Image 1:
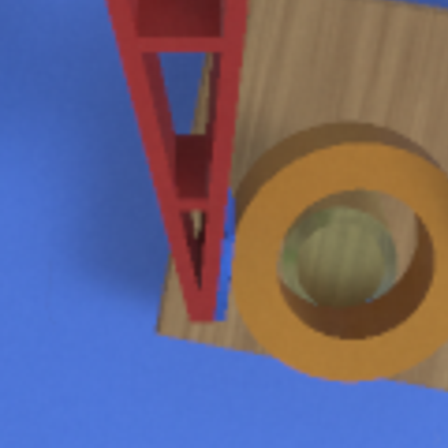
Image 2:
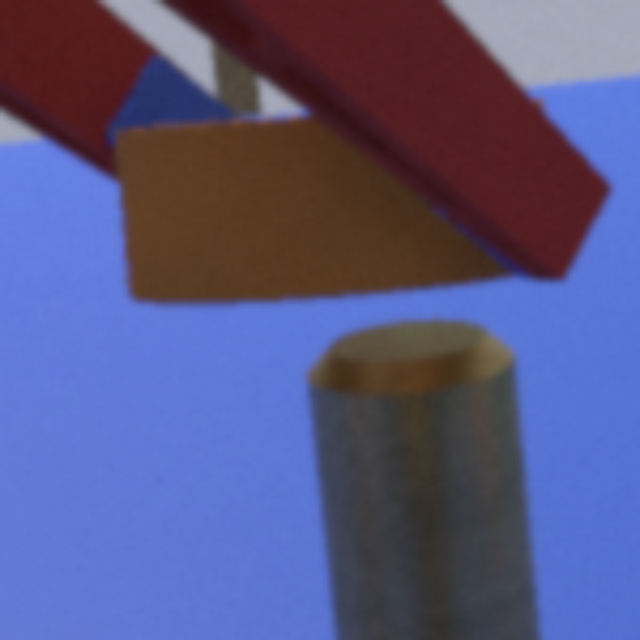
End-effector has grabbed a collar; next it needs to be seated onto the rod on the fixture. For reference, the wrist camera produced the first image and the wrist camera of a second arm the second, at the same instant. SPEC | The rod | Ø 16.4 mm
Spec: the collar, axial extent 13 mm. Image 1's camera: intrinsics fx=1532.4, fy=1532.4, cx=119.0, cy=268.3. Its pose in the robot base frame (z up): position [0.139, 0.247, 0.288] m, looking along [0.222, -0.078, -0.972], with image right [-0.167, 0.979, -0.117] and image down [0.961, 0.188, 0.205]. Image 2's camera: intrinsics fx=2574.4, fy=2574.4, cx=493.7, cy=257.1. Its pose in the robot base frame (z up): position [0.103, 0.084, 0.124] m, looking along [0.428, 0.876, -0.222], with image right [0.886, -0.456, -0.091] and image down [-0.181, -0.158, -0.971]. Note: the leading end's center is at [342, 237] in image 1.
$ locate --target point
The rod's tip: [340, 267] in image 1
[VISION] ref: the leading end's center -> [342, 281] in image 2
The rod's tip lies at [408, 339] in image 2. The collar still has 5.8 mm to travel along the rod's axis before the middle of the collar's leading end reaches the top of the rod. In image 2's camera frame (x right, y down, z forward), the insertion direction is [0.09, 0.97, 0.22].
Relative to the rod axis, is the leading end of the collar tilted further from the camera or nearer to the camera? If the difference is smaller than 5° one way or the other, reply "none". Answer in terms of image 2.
nearer

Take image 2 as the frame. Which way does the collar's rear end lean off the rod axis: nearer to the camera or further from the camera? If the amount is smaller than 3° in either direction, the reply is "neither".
further

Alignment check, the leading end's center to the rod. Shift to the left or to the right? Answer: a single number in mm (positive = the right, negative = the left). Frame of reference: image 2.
4.5

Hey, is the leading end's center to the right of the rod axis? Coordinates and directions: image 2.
no

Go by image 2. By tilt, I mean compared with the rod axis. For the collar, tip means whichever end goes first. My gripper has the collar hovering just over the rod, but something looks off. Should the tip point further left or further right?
Further right.

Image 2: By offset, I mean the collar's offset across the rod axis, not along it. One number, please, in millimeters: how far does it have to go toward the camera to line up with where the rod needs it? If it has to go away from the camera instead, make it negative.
-2.9 mm
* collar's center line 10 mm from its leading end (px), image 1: [352, 259]
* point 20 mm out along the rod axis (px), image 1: [343, 298]
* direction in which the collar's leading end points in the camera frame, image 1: [0.00, -0.31, 0.95]
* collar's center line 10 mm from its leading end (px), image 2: [332, 149]
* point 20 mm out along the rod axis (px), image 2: [382, 85]
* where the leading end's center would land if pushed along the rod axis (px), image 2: [350, 355]
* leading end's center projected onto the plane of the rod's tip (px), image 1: [341, 229]

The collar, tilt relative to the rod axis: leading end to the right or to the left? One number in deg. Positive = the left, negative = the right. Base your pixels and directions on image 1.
7

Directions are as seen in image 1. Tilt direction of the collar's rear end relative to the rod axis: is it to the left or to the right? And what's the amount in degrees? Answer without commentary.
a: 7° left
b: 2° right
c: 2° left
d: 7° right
d
